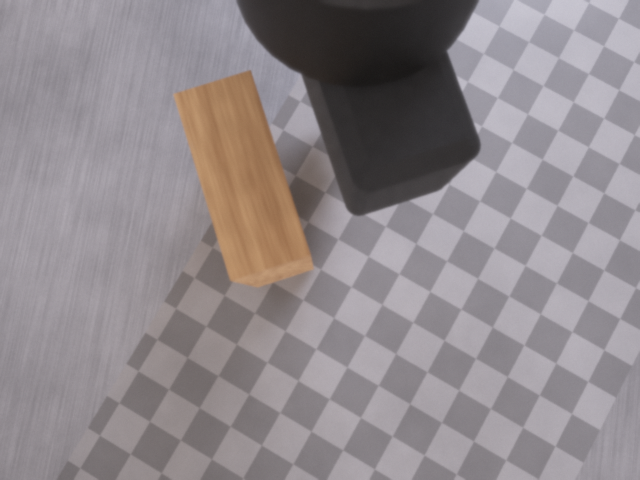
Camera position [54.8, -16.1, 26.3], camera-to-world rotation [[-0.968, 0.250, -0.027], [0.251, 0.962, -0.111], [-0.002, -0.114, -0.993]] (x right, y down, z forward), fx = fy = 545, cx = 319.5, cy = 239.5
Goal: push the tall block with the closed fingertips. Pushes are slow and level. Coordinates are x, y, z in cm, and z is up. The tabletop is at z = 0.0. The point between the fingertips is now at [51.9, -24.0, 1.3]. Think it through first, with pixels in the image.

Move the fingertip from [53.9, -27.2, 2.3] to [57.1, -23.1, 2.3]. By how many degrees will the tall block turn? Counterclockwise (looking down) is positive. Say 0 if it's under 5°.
Center of mass: [254, 195]
Path: [279, 63] to [234, 163]
Looking along the push, its line passes 1.8 cm right of the center of mass.
Pushing on the right turns it counterclockwise.
Answer: 29
